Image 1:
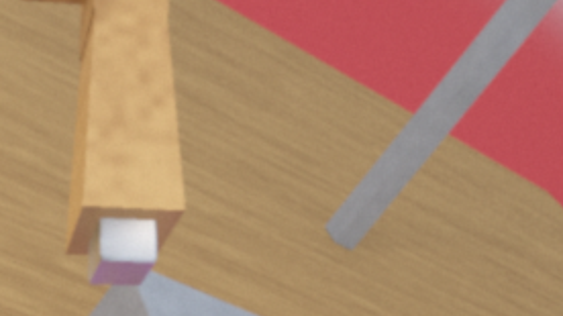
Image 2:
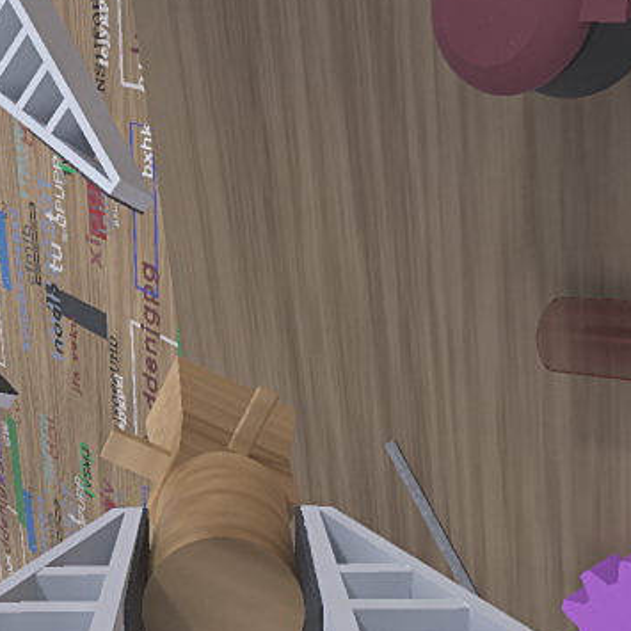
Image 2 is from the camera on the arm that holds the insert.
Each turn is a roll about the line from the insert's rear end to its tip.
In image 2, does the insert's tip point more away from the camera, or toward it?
away

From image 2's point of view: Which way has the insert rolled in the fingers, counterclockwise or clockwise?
clockwise

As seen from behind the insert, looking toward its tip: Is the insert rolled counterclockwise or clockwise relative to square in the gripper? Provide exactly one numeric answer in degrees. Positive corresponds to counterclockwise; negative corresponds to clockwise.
-27

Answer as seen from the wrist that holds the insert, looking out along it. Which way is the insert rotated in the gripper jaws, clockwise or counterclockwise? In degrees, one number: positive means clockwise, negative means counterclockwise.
27

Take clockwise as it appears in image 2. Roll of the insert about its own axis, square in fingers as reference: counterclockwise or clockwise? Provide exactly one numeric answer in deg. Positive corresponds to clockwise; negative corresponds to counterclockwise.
27
